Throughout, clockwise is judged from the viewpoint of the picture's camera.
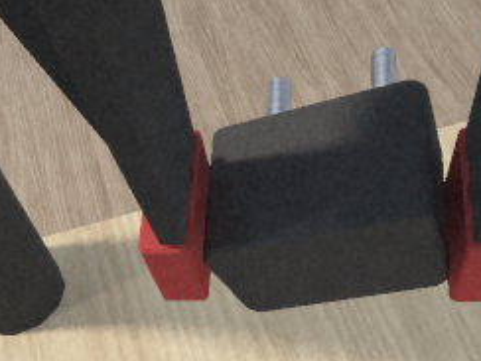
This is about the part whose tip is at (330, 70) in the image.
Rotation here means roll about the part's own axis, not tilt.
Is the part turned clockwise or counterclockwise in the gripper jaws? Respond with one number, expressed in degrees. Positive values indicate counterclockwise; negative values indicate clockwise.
18
